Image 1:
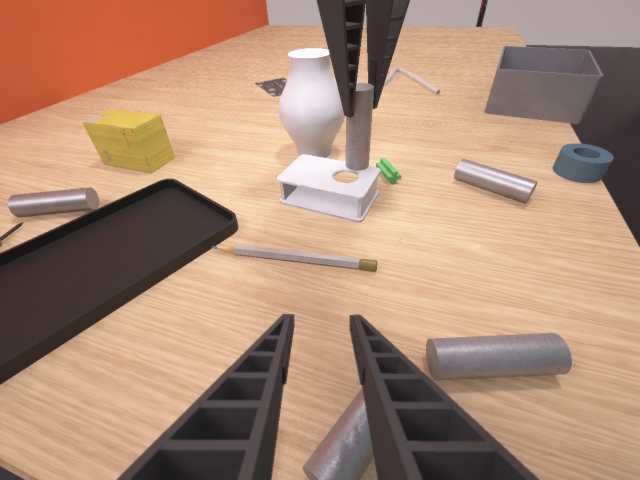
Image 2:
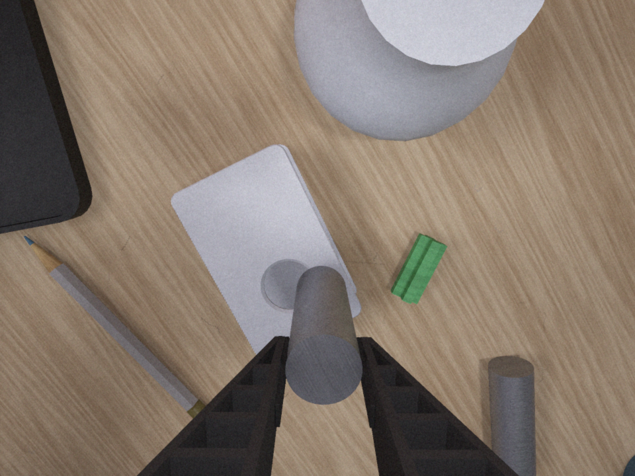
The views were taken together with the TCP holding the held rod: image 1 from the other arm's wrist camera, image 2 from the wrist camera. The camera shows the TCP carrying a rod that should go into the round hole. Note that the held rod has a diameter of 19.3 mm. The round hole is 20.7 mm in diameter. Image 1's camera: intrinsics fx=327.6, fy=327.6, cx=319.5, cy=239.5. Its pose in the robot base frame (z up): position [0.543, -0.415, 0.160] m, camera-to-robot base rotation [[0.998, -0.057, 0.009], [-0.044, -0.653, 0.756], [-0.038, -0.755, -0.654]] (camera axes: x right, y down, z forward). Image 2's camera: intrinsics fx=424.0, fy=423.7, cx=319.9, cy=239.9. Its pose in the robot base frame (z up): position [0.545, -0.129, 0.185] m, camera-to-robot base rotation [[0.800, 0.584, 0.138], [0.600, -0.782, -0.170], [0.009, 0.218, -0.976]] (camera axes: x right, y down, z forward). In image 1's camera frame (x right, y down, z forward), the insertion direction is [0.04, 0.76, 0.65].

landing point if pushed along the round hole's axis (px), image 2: (321, 285)
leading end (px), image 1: (357, 164)
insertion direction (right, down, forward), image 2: [-0.01, -0.22, 0.98]
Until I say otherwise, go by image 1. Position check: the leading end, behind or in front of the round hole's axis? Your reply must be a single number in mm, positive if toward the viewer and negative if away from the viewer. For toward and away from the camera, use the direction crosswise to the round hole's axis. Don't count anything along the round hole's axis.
-9.2
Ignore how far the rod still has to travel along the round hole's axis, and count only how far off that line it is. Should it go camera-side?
Yes.
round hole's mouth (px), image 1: (345, 175)
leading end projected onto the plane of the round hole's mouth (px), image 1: (356, 170)
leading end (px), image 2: (321, 289)
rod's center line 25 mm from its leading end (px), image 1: (358, 135)
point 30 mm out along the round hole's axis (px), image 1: (346, 140)
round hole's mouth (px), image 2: (289, 286)
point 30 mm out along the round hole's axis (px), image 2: (283, 315)
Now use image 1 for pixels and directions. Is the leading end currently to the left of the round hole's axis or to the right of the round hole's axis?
right
